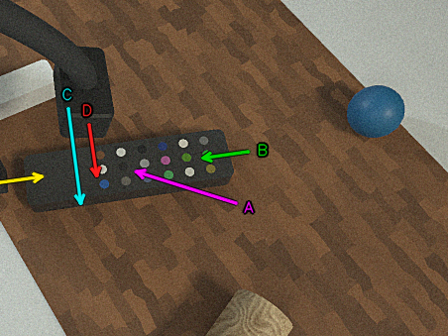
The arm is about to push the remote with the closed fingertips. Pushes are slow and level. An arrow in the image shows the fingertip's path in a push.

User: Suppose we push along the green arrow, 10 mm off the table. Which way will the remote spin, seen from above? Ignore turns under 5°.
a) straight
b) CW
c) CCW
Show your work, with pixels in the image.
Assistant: The push goes from [248, 151] to [202, 158].
In the image, it goes mostly left.
The center of mass is at [128, 170].
The push's line passes through the center of mass.
Pushing left, through the center of mass, slides it with almost no turn.
Answer: a
